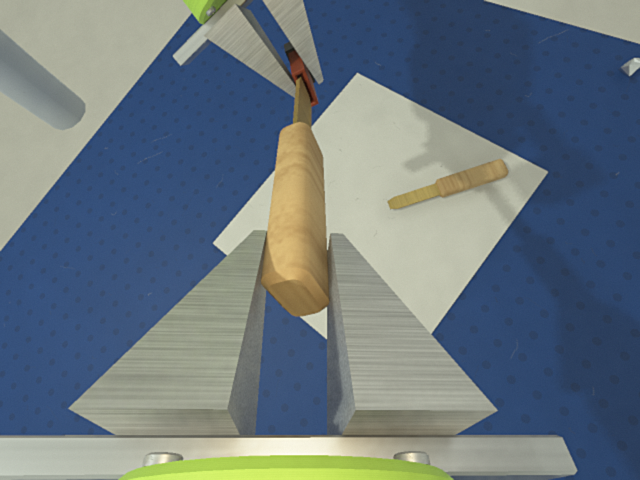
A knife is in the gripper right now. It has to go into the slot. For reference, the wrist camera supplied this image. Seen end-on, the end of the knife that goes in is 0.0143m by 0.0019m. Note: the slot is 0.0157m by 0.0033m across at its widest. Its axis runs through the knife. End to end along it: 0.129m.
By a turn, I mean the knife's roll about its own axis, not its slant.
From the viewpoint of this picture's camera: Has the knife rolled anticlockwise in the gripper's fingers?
Yes
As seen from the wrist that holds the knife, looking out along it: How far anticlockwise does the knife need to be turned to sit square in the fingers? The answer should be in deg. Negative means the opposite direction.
-26.4
